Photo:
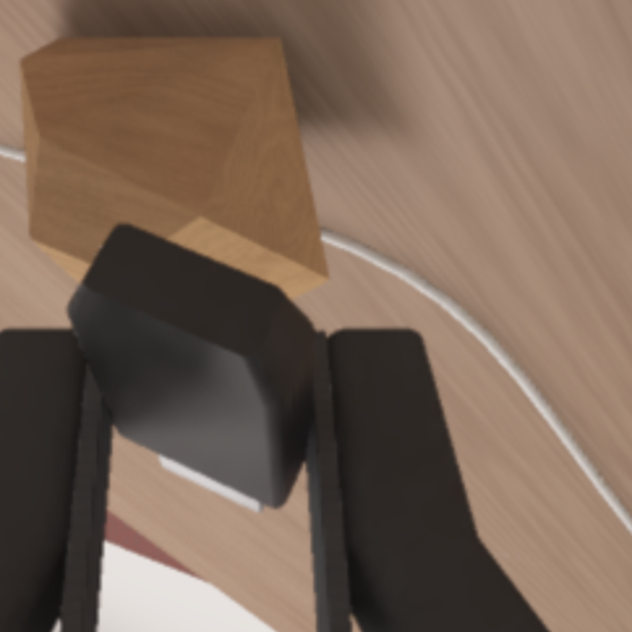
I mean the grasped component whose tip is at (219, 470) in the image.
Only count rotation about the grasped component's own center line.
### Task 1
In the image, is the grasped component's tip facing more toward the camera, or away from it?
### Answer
away

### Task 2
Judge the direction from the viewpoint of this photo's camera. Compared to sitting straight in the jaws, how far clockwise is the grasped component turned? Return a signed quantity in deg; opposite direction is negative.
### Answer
26

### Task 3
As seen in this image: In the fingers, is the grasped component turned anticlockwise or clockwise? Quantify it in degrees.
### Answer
clockwise, 26°

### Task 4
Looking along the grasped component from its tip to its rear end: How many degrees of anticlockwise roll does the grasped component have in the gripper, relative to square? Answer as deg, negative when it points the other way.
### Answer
26

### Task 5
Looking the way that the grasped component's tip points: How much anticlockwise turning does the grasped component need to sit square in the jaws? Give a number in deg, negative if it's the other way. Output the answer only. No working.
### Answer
26
